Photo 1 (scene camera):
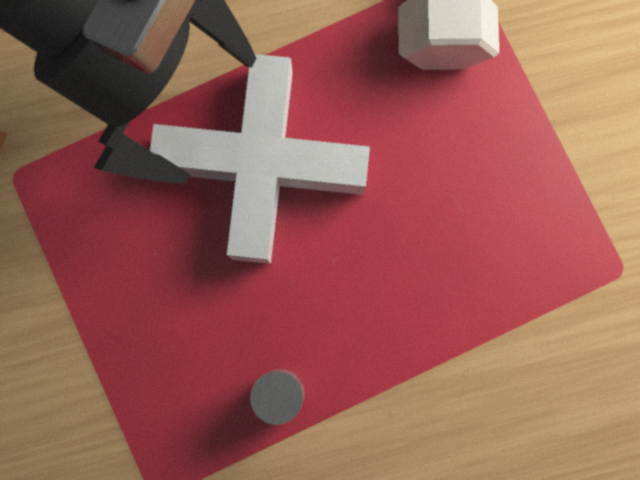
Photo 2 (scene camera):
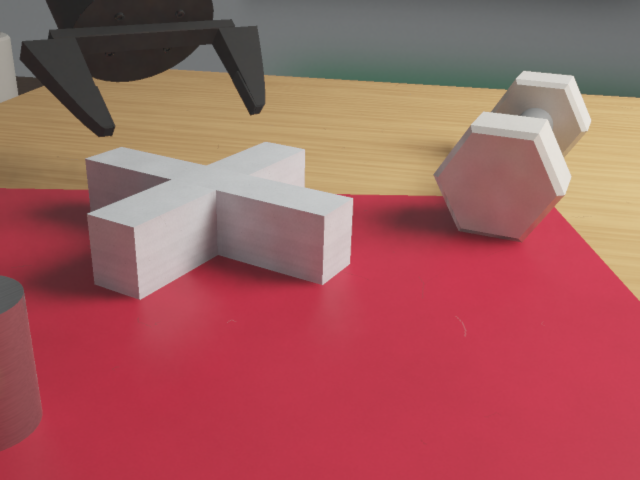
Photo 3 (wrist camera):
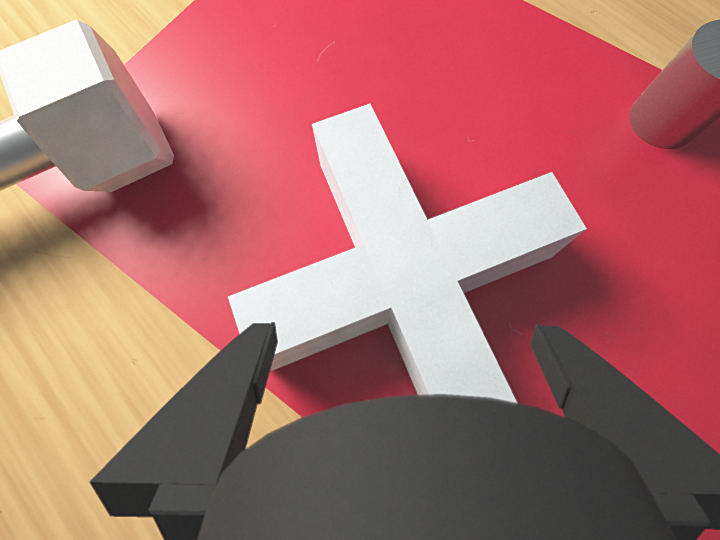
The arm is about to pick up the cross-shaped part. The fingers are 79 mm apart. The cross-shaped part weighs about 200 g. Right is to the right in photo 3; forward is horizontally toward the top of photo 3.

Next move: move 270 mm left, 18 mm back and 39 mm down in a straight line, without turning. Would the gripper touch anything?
No.
